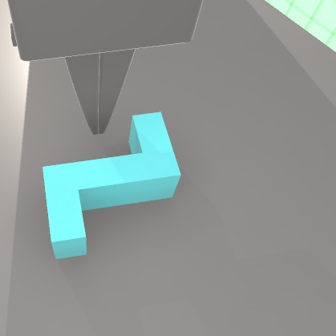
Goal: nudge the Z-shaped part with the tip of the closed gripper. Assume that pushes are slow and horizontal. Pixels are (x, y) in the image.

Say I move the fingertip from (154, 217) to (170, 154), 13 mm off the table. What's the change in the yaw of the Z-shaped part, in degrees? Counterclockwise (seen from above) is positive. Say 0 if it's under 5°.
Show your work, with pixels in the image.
In the image, it goes mostly up.
The center of mass is at (110, 182).
The push's line passes right of the center of mass.
Pushing up, right of the center of mass, turns it counterclockwise.
Answer: 25
